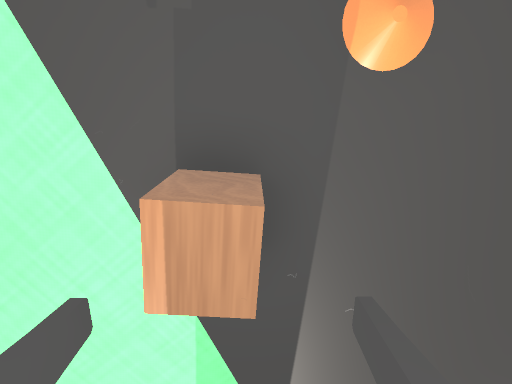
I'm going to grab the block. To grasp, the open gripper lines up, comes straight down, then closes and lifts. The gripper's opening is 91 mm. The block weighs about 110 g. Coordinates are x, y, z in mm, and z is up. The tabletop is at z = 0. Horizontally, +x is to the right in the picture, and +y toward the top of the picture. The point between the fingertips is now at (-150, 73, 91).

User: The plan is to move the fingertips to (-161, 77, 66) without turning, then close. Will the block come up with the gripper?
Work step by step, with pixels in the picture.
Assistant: Open fingertips: (96, 263) and (310, 263)
Their height above the table: 66 mm
Way in: clear.
Between the pads: nothing. They close 2 mm short of it.
Answer: No.
